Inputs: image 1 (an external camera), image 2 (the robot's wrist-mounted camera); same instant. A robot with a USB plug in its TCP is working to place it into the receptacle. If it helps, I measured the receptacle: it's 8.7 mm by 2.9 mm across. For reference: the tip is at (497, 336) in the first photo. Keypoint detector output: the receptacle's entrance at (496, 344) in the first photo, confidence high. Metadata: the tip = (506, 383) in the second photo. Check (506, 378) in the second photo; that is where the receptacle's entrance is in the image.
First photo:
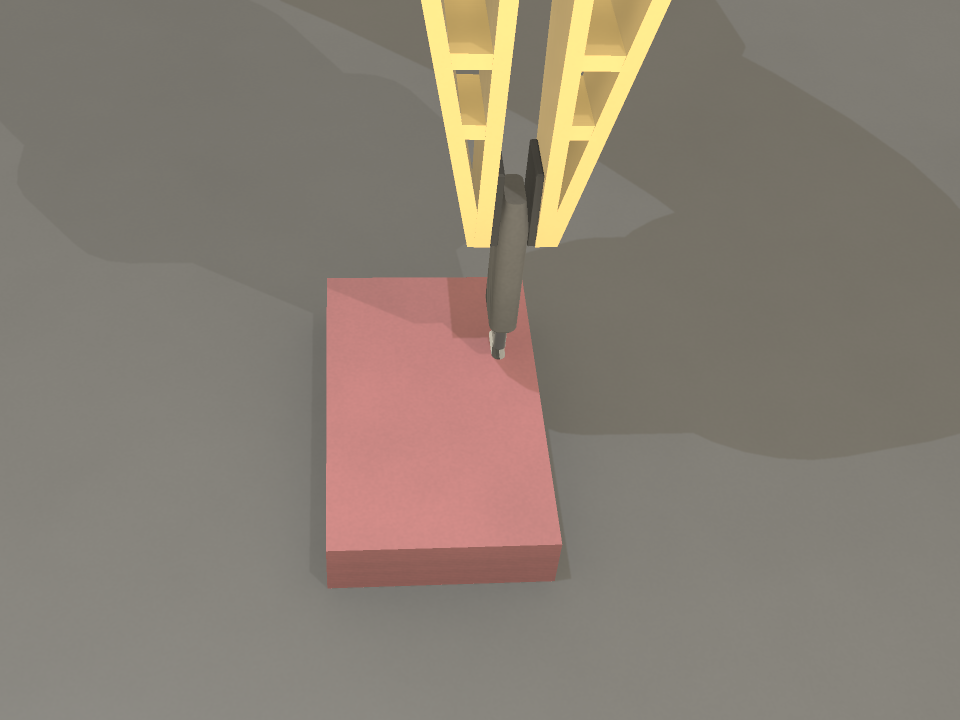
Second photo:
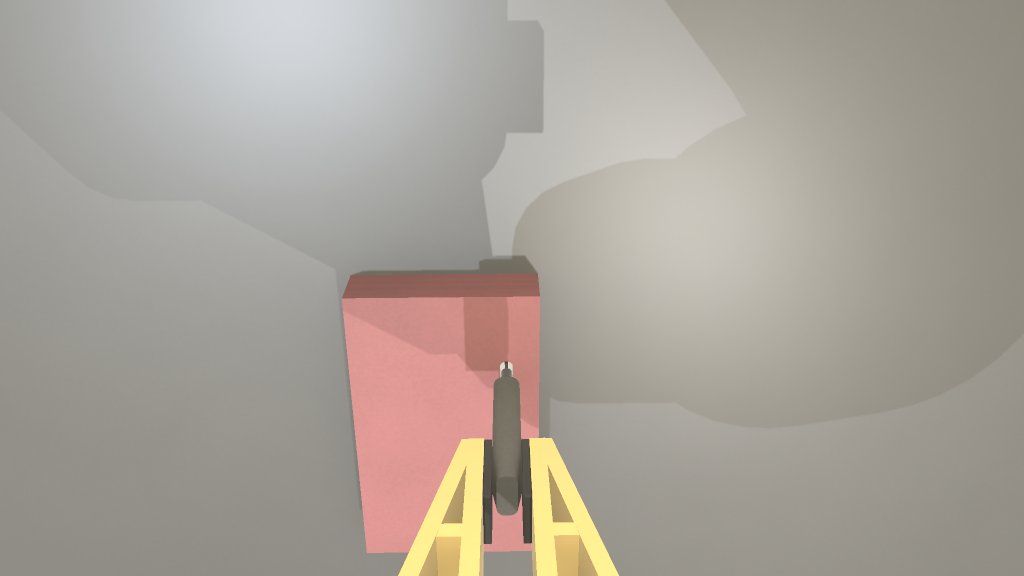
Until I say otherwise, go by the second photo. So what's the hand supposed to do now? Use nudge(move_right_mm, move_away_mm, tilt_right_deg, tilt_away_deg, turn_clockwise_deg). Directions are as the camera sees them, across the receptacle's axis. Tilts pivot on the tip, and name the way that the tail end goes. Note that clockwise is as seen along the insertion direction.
nudge(0.0, 0.1, 0, 0, 0)
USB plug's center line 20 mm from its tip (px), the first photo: (505, 266)
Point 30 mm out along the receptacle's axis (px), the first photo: (509, 237)
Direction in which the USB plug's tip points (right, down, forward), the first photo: [-0.07, 0.68, 0.73]
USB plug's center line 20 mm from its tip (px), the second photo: (506, 434)
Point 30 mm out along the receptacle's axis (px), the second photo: (507, 457)
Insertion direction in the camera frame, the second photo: [-0.01, -0.42, 0.91]
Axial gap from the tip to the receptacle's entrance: 0.2 cm
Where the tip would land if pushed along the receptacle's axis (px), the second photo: (506, 377)
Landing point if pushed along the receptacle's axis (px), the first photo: (497, 344)
